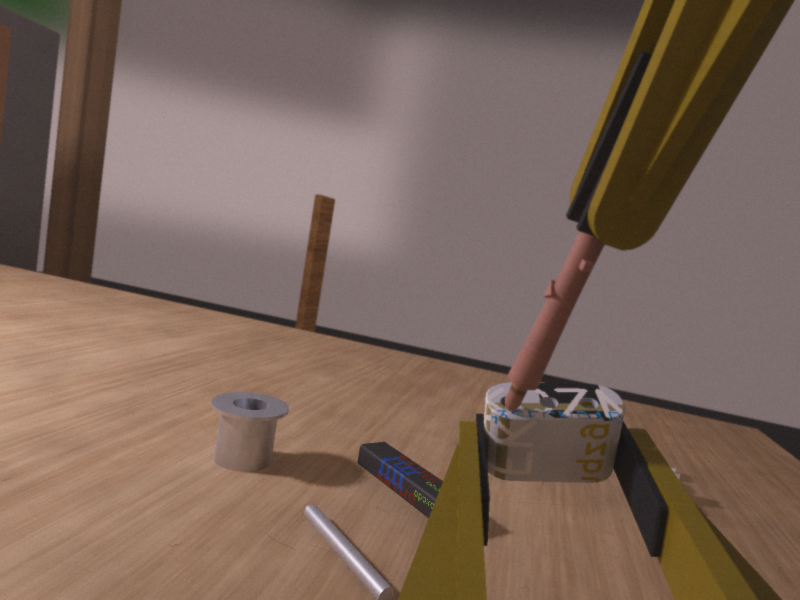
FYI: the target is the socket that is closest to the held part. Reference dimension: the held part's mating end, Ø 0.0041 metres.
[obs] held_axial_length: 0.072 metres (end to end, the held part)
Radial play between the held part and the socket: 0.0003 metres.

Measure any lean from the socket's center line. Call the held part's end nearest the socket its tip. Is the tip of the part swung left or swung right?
It's swung left.

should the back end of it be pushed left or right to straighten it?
left

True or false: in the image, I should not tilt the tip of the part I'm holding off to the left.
True

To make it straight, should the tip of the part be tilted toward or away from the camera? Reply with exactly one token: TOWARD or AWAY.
AWAY

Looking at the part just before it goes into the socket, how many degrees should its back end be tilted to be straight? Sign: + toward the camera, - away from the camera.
+7°

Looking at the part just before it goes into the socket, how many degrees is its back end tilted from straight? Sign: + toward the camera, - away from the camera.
-7°

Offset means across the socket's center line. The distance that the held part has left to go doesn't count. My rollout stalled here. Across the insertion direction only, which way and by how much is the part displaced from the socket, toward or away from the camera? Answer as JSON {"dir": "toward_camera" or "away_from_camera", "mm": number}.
{"dir": "toward_camera", "mm": 3.5}
